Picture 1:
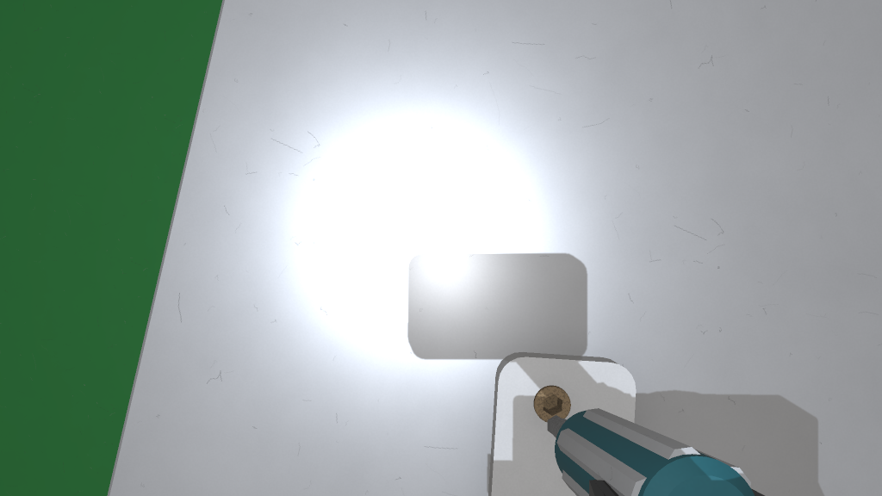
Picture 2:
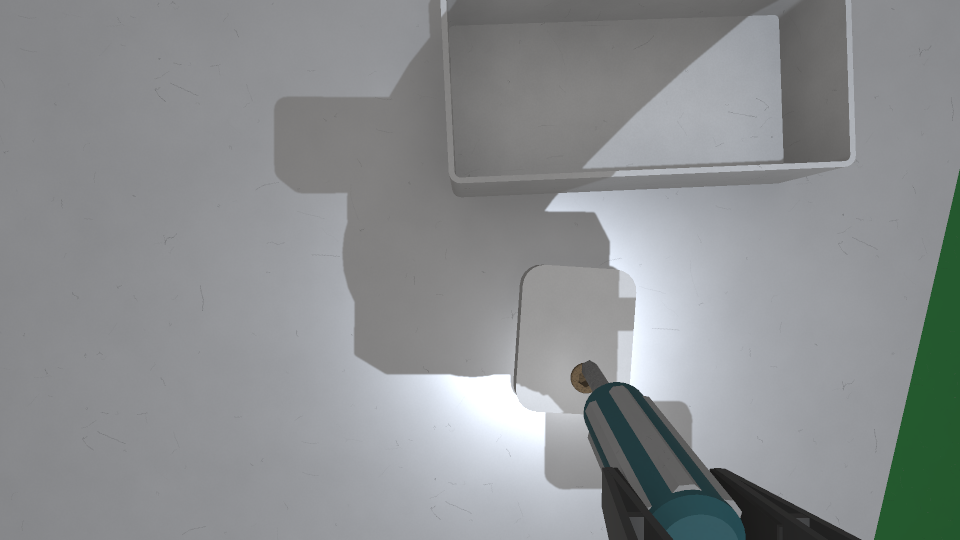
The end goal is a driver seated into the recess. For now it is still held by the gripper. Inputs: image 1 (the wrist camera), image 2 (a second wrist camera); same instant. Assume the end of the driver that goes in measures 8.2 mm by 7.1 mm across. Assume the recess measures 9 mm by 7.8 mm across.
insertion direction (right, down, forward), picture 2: [-0.03, -0.02, 1.00]
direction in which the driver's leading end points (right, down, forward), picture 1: [-0.04, 0.16, 0.99]
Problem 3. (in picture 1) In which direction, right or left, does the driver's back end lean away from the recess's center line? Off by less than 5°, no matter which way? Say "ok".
ok
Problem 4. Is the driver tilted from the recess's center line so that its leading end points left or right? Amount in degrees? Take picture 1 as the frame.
left, 3°
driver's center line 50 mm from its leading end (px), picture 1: (592, 449)
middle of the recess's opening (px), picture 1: (552, 405)
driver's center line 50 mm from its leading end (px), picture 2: (615, 412)
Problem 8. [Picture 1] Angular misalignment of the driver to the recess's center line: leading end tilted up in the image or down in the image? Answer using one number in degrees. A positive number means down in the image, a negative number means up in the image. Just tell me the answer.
+7
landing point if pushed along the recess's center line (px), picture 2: (586, 365)
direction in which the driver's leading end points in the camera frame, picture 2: [0.02, -0.14, 0.99]
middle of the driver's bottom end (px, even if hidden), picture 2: (588, 367)
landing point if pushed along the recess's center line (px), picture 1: (553, 421)
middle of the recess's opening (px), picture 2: (586, 378)
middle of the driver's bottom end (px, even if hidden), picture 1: (555, 425)
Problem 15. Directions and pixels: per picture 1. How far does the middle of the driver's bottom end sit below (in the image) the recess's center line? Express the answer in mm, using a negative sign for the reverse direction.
+7
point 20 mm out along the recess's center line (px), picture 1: (562, 418)
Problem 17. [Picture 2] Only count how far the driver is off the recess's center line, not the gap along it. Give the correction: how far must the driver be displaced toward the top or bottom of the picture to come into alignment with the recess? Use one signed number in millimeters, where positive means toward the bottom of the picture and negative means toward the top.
+7 mm
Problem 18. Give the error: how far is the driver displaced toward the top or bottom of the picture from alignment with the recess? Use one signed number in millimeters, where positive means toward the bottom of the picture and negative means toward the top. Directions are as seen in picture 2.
-7 mm
